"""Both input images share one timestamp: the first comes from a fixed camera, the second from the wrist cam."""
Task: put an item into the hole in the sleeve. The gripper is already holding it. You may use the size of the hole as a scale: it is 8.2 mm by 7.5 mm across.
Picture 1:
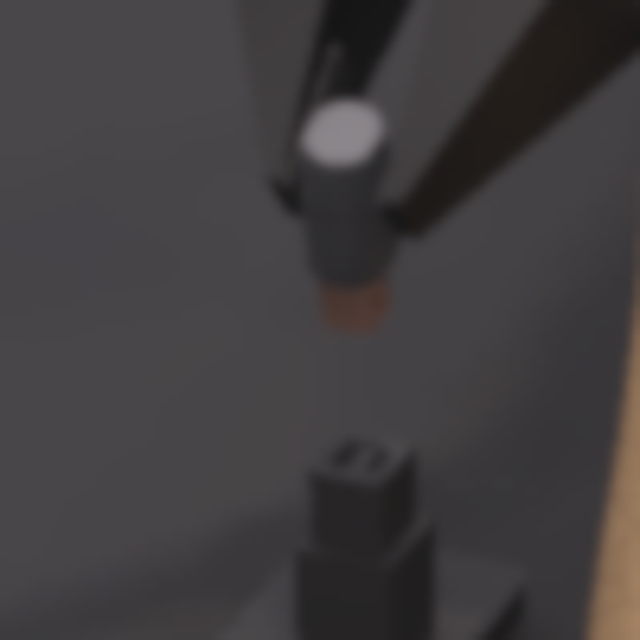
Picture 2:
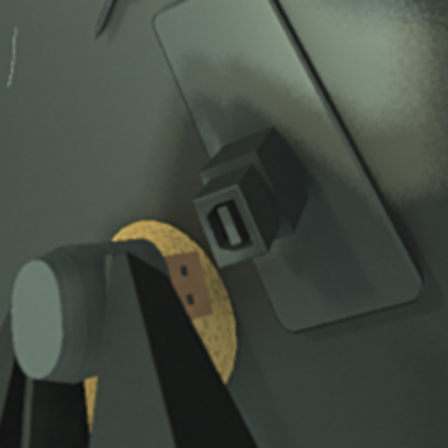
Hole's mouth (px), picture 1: (361, 456)
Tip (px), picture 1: (358, 313)
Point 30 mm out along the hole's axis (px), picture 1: (356, 269)
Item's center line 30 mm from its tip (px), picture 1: (345, 164)
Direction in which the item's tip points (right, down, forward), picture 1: [0.01, 0.54, 0.84]
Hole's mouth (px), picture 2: (228, 226)
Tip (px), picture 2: (189, 286)
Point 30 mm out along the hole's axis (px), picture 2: (175, 308)
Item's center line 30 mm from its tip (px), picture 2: (67, 310)
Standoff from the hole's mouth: 23 mm
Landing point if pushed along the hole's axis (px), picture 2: (227, 227)
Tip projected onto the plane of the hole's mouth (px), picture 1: (362, 456)

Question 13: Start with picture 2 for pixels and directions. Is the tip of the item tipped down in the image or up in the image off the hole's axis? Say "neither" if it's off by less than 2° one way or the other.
Down

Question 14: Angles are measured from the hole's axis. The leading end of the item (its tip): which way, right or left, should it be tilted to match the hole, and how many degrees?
Left, 14°

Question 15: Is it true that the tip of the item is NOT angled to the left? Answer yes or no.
yes

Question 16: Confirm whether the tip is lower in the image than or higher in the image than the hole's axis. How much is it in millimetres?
0 mm
